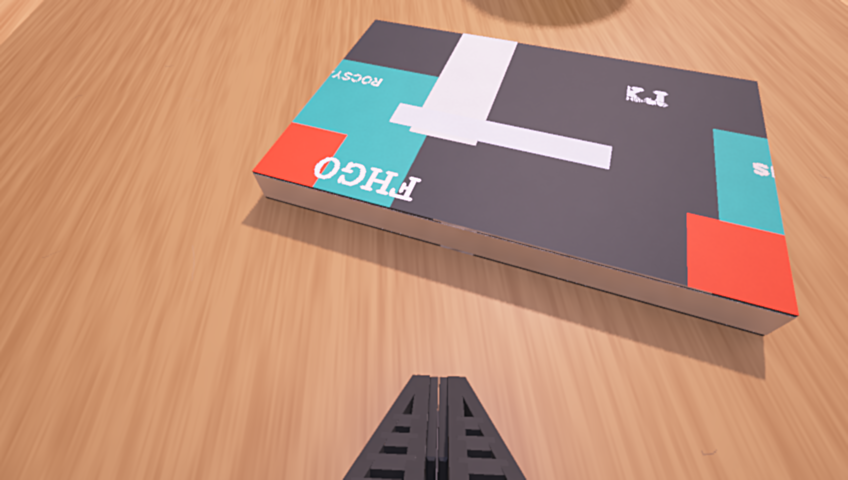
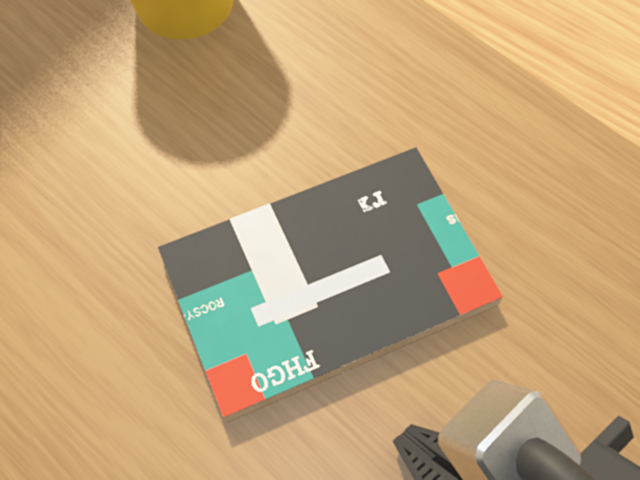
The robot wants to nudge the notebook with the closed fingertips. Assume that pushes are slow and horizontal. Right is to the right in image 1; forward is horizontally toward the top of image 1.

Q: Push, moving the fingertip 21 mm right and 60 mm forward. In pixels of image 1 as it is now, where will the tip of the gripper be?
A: [503, 186]

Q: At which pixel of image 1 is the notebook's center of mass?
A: [519, 137]

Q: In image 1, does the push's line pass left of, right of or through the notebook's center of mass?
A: Through it

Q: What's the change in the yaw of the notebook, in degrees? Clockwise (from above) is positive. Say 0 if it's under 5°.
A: 0

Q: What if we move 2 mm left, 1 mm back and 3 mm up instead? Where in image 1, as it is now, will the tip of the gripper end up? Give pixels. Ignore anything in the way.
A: [428, 389]
